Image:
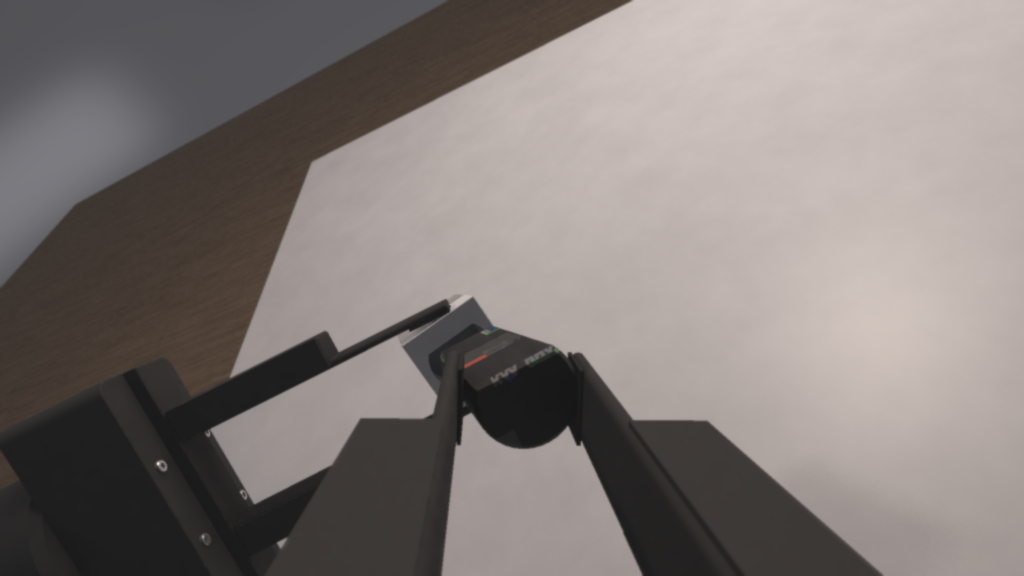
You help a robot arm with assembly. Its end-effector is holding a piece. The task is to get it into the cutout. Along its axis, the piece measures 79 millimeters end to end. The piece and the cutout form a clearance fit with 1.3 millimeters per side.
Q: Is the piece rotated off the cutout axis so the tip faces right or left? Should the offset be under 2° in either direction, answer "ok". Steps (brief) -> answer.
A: Tip at [474, 356]
50 mm back along its center line: [502, 376]
If it were straight, that would be at [503, 376]
The difference has a component of 1.5 px left
At about 3.49 px/mm, that's 1.5 / 3.49 = 0.4 mm
Its tail end leans asin(0.4 / 50) = 0° that way
=> ok
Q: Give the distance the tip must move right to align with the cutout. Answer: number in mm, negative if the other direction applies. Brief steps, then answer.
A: Tip at [474, 356], cutout at [462, 355]
Gap along the axis ≈ 29.3 mm
Pushed straight in, it lands at [463, 348]
Its miss has a component of 1.1 px right
Scale that way ≈ 2.38 px/mm
Offset = 1.1 / 2.38 = 0.5 mm
=> -0.5
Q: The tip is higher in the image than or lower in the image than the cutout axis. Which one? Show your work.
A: Tip at [474, 356], cutout at [462, 355]
Gap along the axis ≈ 29.3 mm
Pushed straight in, it lands at [463, 348]
Its miss has a component of 7.4 px up in the image
Scale that way ≈ 2.4 px/mm
Offset = 7.4 / 2.4 = 3.1 mm
=> higher
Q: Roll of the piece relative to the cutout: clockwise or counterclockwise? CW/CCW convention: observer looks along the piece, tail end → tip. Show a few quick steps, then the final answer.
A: Across its tip, its midline runs from [446, 371] to [503, 341]
Matched to the cutout, that would run from [448, 375] to [500, 337]
So it's rolled about 9° clockwise
=> clockwise
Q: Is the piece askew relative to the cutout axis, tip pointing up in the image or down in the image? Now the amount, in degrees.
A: 0°
